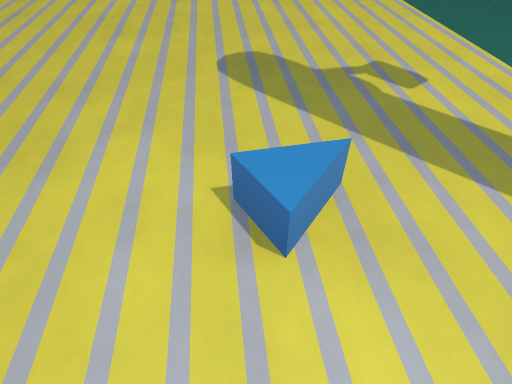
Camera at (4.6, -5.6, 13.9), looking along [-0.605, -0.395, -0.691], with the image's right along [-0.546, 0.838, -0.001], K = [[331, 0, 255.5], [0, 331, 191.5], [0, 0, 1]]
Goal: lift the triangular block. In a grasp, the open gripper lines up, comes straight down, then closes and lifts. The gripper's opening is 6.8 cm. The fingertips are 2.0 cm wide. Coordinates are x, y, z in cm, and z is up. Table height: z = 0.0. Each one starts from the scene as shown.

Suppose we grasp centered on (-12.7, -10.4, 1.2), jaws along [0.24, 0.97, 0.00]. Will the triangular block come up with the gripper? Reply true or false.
false

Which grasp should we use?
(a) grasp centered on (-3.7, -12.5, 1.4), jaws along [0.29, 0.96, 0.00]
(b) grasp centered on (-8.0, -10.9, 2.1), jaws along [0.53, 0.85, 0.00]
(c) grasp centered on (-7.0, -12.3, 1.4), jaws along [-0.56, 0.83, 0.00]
(b)

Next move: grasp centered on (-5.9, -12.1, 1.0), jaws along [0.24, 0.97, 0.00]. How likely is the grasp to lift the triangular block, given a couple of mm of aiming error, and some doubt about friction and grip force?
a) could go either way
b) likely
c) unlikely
b

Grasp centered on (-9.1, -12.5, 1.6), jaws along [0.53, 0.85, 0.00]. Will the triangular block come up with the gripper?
No.
